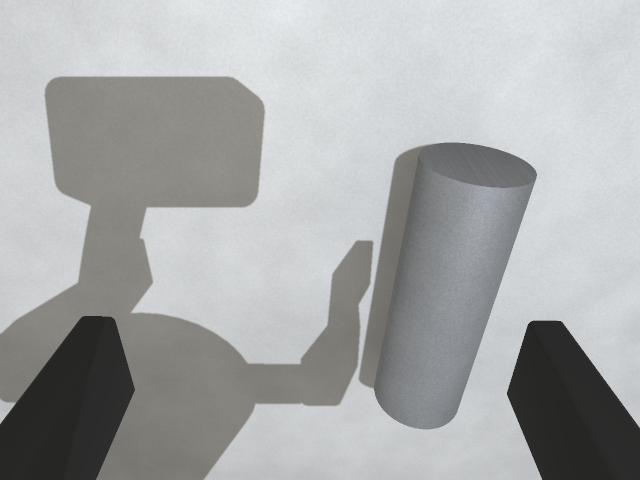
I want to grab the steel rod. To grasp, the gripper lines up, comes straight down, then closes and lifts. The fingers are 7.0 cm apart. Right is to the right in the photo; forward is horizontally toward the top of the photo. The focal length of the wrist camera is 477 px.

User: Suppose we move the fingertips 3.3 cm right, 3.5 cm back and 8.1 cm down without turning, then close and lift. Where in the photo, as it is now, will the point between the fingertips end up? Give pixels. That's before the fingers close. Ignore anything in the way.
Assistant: (415, 264)

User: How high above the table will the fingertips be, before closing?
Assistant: 0.8 cm

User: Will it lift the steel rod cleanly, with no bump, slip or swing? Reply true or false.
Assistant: true

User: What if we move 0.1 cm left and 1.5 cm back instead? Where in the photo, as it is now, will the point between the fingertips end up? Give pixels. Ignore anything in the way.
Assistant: (317, 413)

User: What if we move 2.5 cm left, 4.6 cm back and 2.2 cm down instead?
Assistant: (230, 421)
